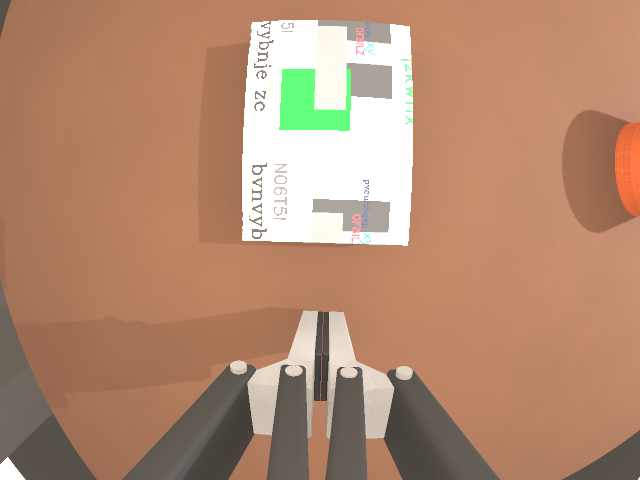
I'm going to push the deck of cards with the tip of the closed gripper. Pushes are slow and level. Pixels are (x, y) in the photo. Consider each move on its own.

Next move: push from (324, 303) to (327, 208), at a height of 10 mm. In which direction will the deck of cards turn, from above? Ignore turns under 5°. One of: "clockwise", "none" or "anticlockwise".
none

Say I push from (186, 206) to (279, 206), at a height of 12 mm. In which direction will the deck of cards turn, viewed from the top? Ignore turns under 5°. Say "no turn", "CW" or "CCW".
CCW

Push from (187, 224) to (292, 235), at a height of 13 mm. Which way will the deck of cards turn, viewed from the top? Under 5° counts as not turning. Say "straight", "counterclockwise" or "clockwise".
counterclockwise

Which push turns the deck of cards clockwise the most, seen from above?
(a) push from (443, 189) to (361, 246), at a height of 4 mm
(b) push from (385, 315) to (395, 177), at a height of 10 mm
(a)

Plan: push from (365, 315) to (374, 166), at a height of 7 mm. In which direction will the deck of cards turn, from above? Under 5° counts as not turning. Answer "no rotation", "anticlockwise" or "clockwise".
anticlockwise
